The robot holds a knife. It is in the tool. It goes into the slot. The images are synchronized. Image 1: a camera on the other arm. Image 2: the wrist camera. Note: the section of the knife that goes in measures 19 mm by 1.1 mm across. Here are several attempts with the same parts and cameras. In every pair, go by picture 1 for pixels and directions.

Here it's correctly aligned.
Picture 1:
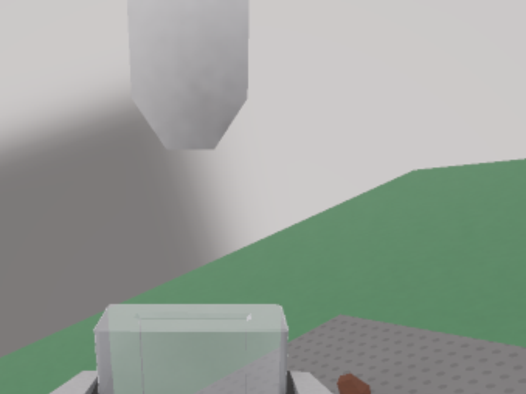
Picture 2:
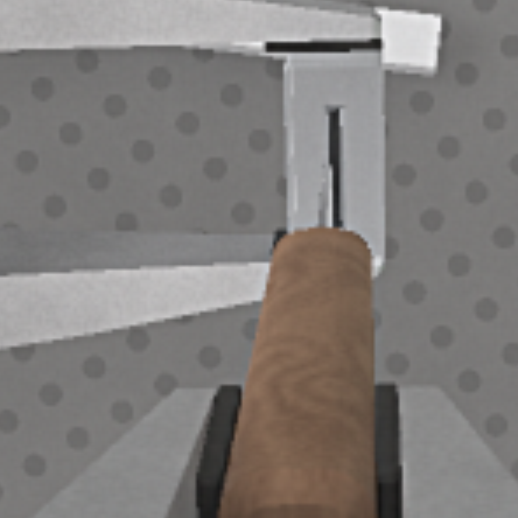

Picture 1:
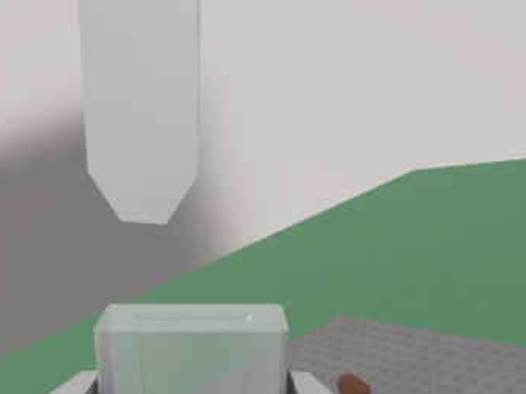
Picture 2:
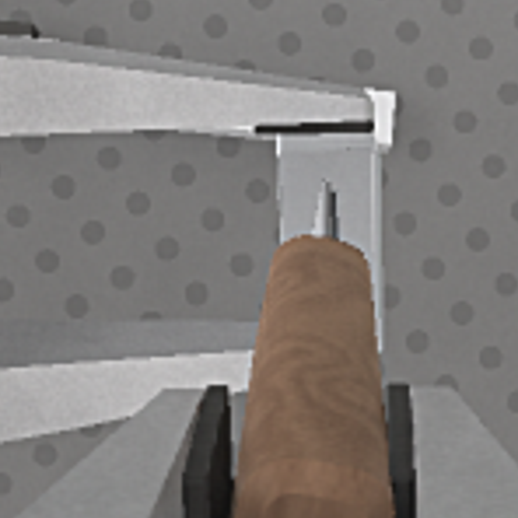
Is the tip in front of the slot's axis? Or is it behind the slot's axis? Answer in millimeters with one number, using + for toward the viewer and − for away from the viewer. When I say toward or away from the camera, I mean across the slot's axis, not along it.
2.3
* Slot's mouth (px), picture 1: (193, 315)
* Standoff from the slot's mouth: 17.5 mm

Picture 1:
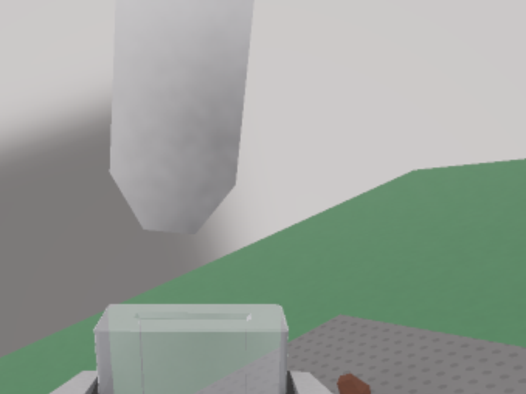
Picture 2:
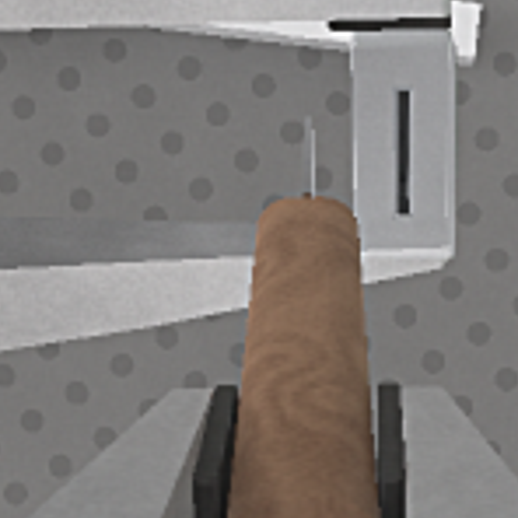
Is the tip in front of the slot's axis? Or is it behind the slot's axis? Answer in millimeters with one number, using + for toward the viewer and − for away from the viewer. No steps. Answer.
13.7
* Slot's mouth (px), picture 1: (193, 315)
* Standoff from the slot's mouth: 17.9 mm

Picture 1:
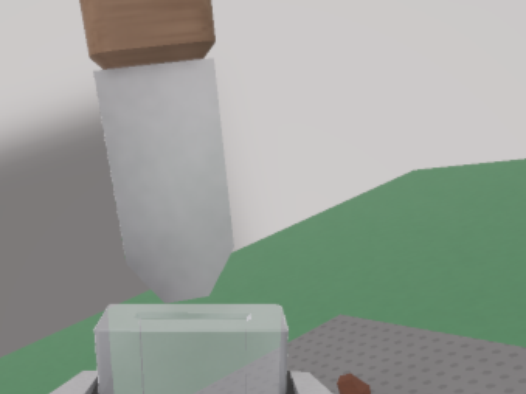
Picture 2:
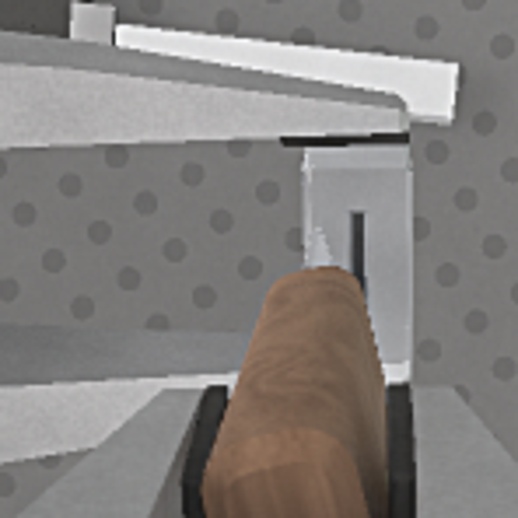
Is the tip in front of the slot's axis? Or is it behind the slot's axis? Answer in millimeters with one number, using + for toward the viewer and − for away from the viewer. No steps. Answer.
3.5
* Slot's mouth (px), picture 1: (193, 315)
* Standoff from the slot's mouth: 4.1 mm
